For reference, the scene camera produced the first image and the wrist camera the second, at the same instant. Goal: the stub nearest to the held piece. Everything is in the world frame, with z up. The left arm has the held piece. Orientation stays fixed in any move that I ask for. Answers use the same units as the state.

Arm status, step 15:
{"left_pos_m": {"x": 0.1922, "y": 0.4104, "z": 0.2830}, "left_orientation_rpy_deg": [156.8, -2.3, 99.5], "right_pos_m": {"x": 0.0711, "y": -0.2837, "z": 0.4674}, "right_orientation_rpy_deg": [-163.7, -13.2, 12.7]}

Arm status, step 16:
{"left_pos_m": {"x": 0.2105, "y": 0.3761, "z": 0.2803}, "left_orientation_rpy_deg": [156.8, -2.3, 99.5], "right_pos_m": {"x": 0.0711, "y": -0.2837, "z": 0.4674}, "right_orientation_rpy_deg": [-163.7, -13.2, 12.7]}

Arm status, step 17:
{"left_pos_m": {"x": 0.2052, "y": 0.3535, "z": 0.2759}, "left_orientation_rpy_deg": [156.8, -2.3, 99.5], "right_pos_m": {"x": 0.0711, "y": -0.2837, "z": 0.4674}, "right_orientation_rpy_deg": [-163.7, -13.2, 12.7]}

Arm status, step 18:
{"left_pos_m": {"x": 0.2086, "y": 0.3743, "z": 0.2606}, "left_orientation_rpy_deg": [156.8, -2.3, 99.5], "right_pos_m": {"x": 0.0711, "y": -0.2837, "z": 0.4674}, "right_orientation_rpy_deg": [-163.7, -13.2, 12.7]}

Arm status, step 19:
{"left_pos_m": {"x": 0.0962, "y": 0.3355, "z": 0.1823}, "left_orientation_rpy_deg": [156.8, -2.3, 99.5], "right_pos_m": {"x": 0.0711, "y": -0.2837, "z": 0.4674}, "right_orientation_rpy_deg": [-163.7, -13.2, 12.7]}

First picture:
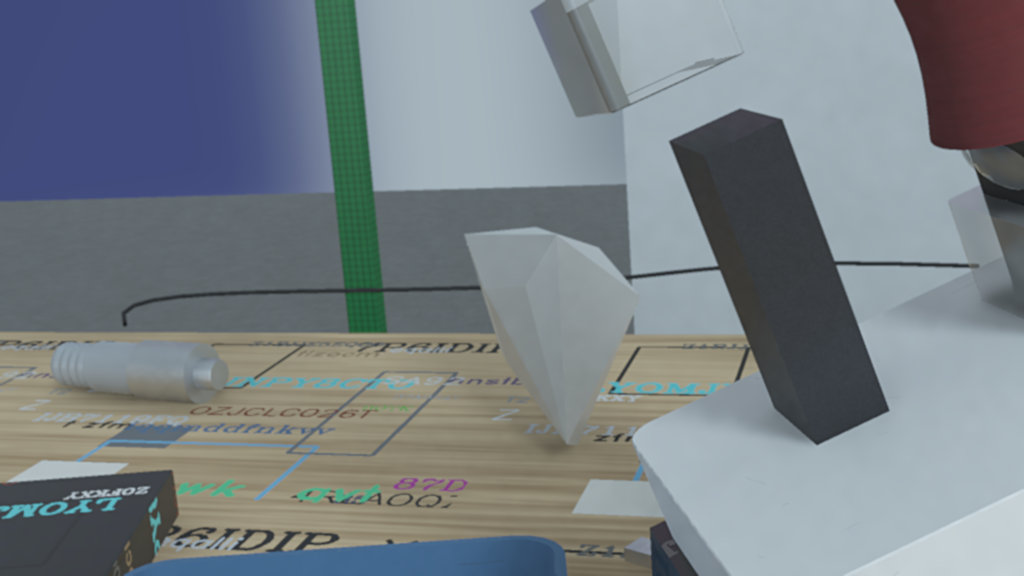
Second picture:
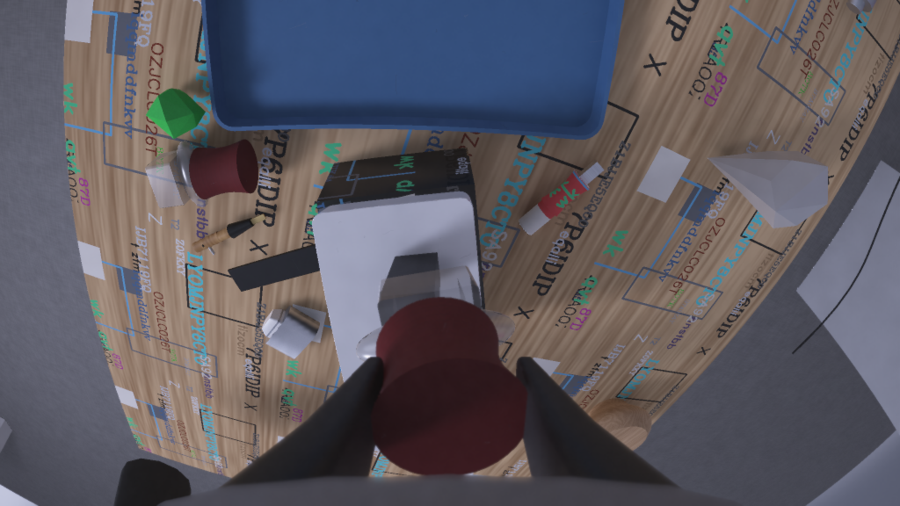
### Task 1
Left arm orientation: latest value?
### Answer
[156.8, -2.3, 99.5]
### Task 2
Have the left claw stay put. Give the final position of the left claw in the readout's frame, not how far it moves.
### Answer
{"x": 0.0962, "y": 0.3355, "z": 0.1823}
